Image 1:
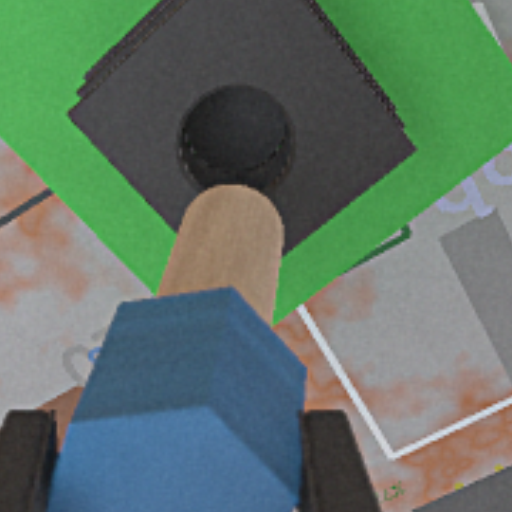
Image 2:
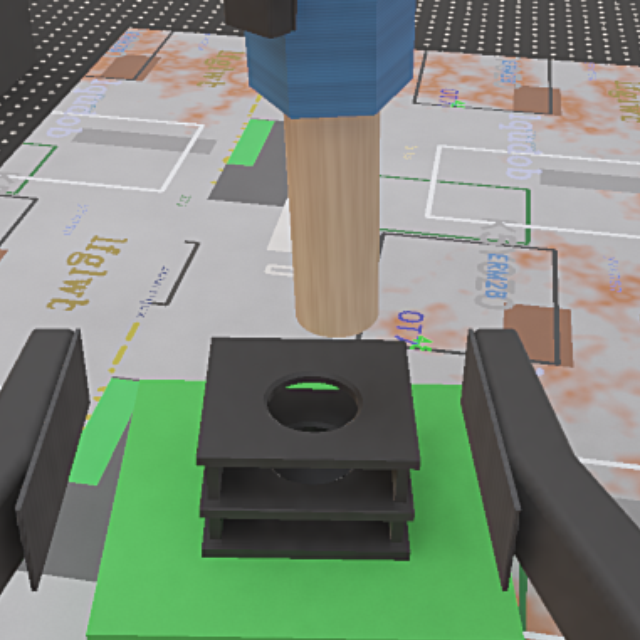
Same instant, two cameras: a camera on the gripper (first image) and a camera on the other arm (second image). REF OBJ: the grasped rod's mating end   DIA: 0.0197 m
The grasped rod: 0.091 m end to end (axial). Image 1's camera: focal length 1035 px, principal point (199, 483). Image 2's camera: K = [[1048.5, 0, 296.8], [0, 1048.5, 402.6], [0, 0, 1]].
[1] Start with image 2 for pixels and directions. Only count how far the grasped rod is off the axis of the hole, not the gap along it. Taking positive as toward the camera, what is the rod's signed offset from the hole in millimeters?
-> +5 mm
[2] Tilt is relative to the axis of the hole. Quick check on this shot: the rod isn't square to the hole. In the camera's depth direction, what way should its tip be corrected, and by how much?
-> Toward the camera, 4.5°
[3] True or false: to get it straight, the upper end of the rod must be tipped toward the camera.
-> False
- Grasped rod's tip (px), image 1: (232, 234)
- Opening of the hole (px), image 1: (235, 147)
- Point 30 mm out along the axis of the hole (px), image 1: (237, 195)
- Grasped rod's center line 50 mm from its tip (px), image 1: (202, 358)
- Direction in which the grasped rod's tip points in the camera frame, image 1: [0.12, -0.57, 0.81]
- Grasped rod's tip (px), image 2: (337, 311)
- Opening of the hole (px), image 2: (313, 400)
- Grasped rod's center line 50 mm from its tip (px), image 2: (331, 117)
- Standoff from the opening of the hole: 31 mm
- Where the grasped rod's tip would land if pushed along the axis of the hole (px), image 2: (332, 414)
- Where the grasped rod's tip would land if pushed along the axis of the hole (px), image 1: (231, 181)
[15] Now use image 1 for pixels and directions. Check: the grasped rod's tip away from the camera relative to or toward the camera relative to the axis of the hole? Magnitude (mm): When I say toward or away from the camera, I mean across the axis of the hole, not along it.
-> Away, 7 mm
